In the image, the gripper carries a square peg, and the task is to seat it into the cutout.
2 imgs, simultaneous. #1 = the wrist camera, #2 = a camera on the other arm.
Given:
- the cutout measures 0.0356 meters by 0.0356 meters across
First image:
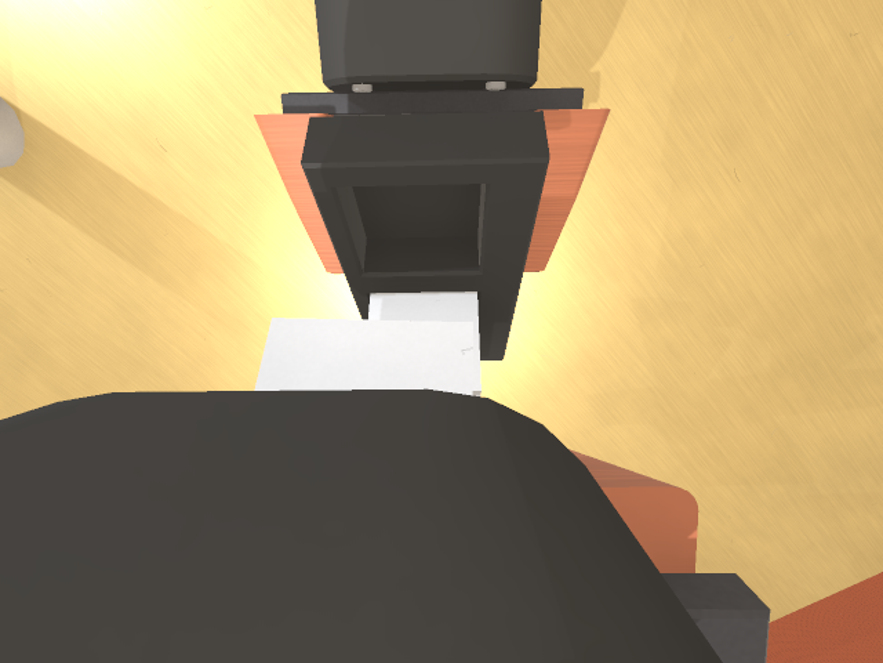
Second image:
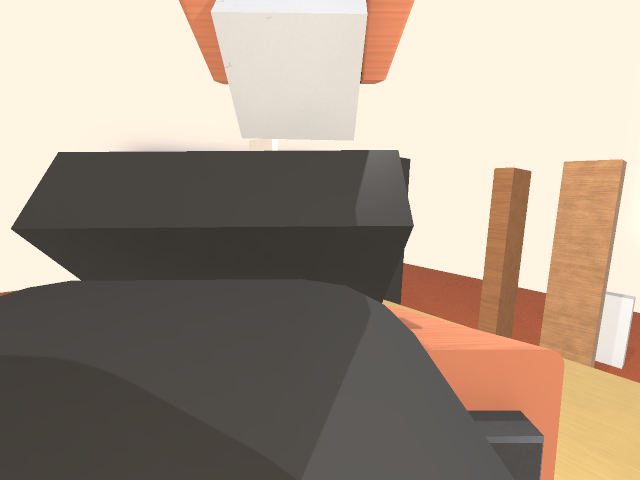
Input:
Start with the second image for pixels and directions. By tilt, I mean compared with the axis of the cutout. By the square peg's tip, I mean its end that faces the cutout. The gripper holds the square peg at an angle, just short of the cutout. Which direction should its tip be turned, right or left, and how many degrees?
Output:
Right, 2 degrees
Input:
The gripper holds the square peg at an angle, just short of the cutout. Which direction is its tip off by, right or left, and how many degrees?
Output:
Left, 2 degrees
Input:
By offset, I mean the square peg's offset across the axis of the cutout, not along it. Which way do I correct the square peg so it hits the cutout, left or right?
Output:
left
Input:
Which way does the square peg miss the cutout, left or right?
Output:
right
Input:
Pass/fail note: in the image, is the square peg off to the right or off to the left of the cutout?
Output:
Off to the right
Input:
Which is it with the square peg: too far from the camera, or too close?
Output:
Too close to the camera, 11 mm.
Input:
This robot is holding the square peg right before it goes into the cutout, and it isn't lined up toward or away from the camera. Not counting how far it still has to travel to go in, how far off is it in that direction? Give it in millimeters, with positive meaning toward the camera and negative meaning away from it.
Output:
+11 mm
